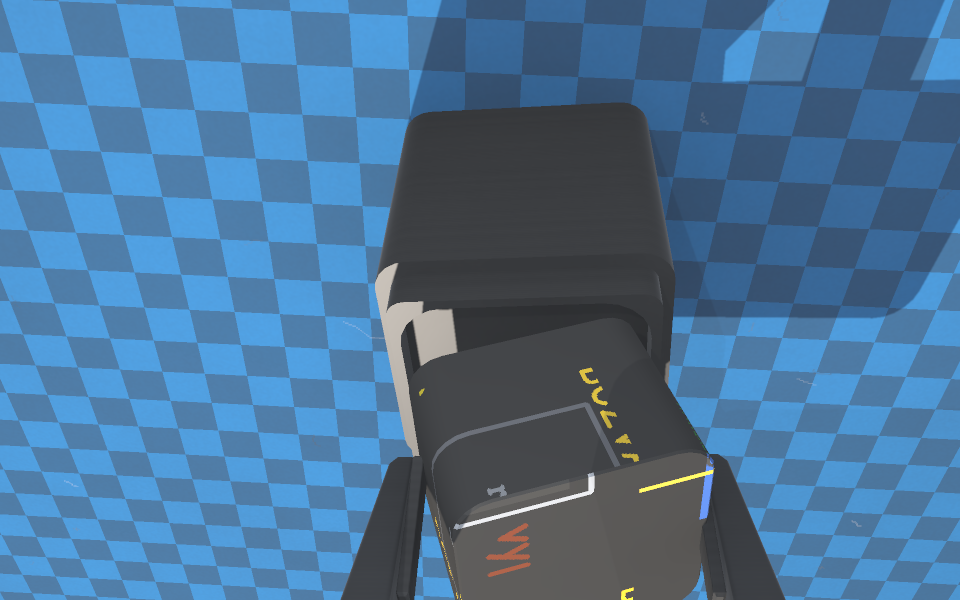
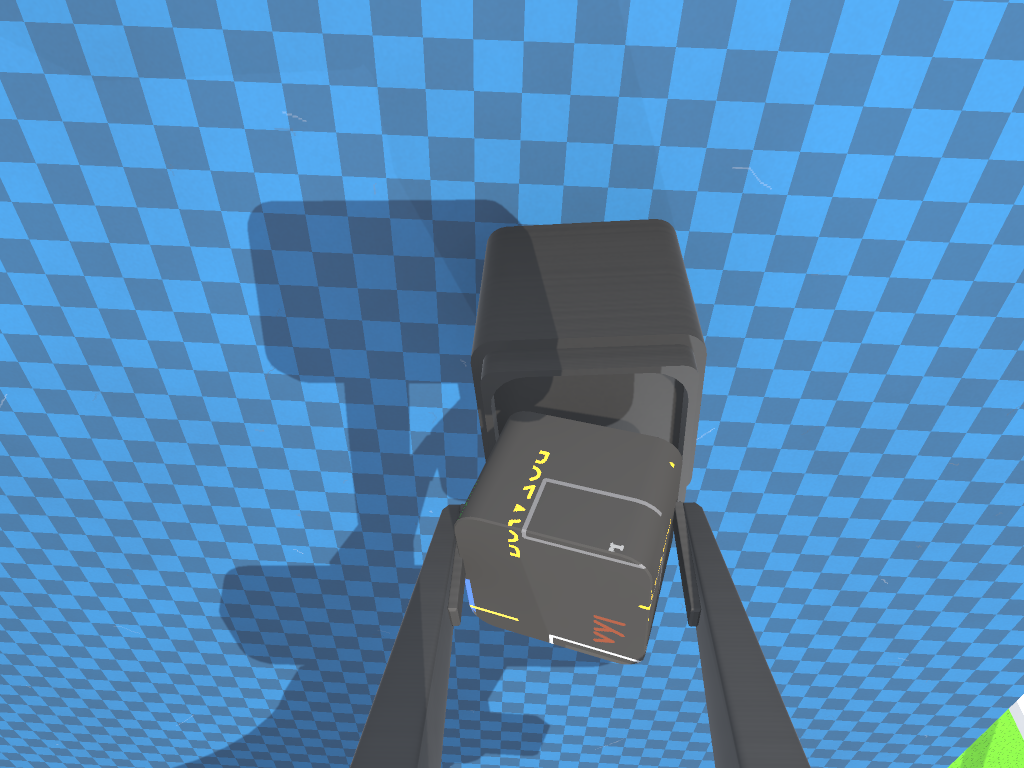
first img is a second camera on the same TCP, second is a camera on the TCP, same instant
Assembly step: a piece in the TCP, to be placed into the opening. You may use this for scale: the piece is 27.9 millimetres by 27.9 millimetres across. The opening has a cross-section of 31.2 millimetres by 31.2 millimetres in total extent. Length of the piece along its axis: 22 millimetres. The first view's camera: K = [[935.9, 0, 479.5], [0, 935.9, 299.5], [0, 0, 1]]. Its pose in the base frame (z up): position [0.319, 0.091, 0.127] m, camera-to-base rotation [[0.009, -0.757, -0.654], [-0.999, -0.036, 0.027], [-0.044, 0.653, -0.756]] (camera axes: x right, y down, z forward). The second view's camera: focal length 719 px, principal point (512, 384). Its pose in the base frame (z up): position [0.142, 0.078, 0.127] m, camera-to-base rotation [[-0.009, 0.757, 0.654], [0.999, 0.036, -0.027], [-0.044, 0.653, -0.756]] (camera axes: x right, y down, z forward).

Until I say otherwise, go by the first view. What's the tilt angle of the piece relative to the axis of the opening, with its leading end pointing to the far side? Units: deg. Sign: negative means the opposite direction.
2

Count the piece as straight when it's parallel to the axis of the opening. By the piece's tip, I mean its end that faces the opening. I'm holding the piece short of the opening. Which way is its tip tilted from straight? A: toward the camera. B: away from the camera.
B

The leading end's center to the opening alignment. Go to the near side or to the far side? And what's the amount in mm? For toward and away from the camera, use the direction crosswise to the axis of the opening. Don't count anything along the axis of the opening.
Far side, 2 mm

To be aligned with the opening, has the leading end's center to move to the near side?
No

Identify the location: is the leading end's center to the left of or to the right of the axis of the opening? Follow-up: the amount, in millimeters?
0 mm

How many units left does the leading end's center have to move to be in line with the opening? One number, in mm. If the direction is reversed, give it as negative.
0
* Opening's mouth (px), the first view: (528, 395)
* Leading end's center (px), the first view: (526, 419)
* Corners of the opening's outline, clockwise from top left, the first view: (394, 310), (653, 301), (644, 469), (424, 473)
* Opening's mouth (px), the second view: (589, 446)
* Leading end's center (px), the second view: (591, 483)
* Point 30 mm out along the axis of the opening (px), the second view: (597, 604)
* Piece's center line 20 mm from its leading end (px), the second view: (554, 585)
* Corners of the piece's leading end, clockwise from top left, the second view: (505, 405), (685, 441), (670, 554), (516, 516)
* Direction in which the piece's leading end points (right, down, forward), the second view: [0.34, -0.64, 0.68]
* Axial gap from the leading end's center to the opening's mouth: 6 mm
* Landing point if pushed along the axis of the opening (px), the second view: (590, 455)
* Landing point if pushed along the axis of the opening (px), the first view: (527, 383)

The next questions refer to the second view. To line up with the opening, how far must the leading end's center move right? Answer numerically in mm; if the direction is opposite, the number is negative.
0
